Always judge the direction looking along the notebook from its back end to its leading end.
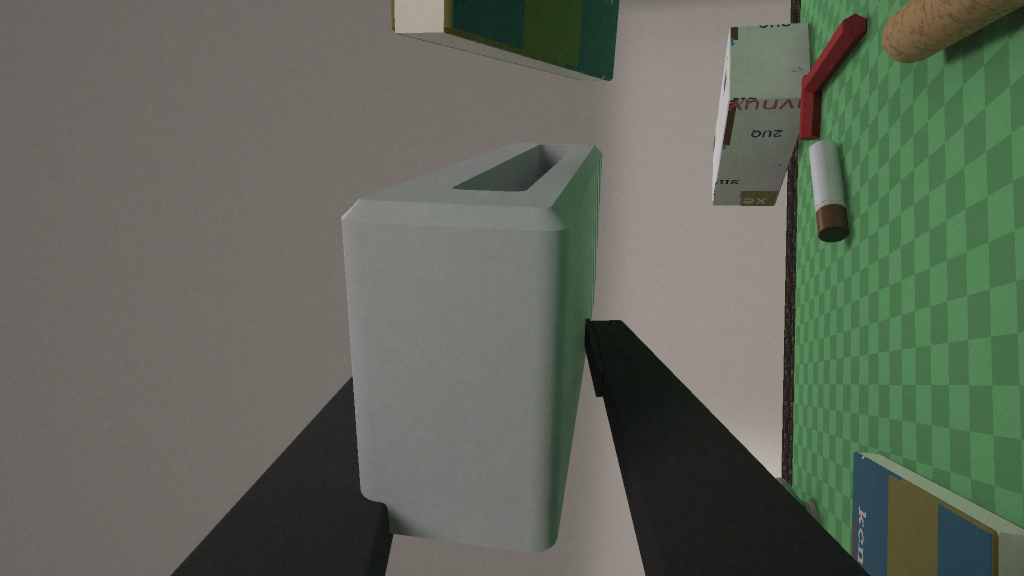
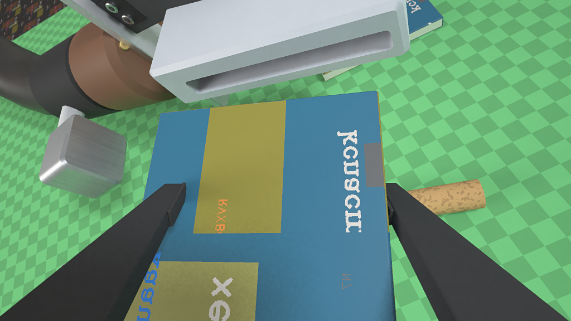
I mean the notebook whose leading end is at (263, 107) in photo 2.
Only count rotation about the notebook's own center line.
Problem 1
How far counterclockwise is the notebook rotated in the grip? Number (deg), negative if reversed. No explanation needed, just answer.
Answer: 15

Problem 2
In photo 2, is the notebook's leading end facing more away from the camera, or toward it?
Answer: away

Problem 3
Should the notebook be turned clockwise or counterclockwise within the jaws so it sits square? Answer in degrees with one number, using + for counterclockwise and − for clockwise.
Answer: -15
